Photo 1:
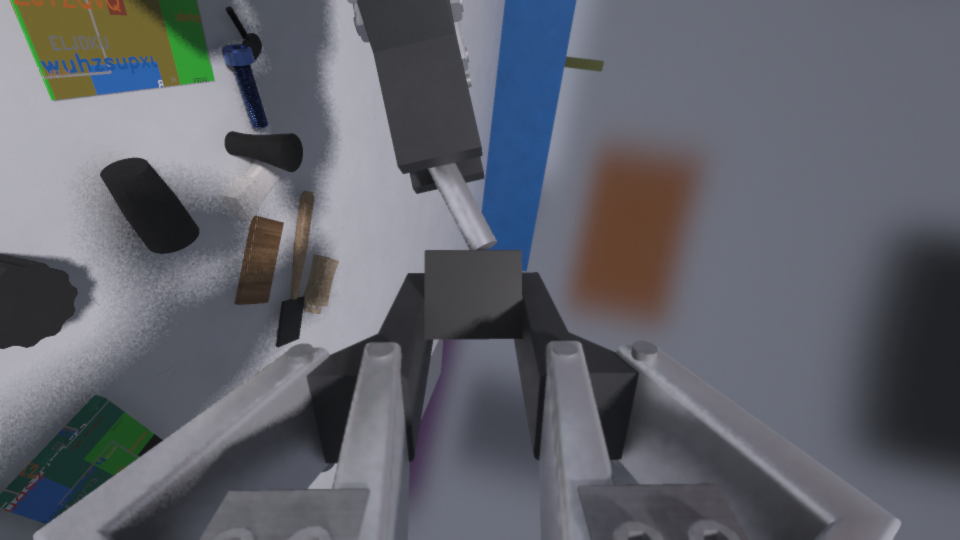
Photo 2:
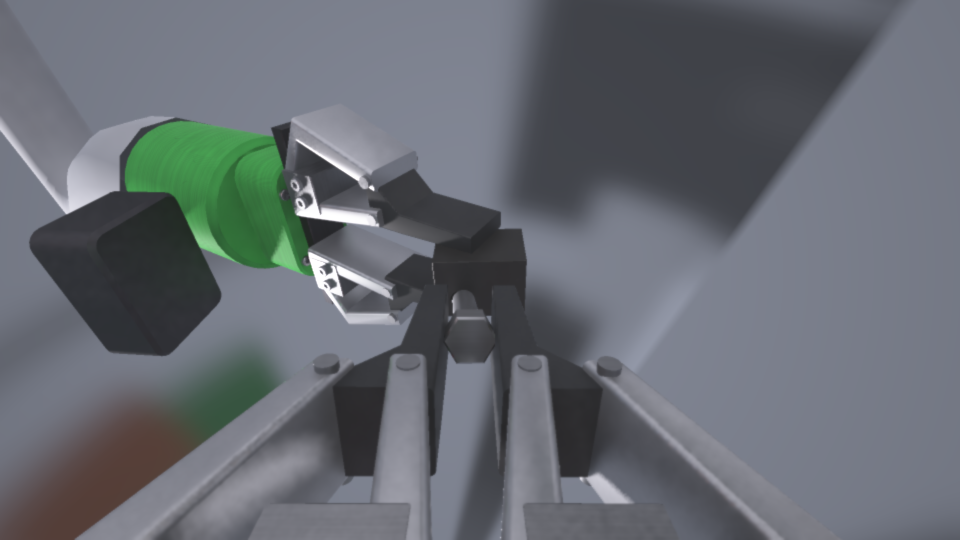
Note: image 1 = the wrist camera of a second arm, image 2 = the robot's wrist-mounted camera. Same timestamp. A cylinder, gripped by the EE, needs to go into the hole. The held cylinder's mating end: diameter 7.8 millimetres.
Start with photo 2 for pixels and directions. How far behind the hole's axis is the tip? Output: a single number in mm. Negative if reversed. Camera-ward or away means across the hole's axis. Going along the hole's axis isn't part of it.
-1.1

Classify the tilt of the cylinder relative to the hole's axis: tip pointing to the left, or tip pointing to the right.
Left

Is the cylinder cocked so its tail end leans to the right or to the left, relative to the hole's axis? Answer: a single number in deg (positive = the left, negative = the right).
-2.7

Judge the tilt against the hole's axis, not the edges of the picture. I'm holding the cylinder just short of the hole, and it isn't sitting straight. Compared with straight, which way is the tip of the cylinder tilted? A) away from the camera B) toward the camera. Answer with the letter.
A
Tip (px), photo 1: [484, 248]
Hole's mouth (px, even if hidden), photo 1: [488, 254]
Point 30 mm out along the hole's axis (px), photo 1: [487, 148]
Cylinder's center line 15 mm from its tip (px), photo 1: [460, 201]
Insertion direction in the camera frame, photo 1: [0.01, 1.00, -0.08]
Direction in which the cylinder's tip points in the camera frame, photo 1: [0.45, 0.88, -0.16]
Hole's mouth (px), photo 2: [461, 299]
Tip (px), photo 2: [463, 300]
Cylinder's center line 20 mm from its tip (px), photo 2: [466, 314]
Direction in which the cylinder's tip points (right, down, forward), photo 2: [-0.08, -0.14, 0.99]
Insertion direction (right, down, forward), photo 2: [0.00, -0.57, 0.82]
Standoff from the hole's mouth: 1.9 mm
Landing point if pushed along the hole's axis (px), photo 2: [463, 297]
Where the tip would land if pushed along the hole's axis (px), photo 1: [484, 254]

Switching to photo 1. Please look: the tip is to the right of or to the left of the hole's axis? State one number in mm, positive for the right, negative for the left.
-1.0

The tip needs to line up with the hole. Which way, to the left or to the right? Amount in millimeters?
1.0 mm right
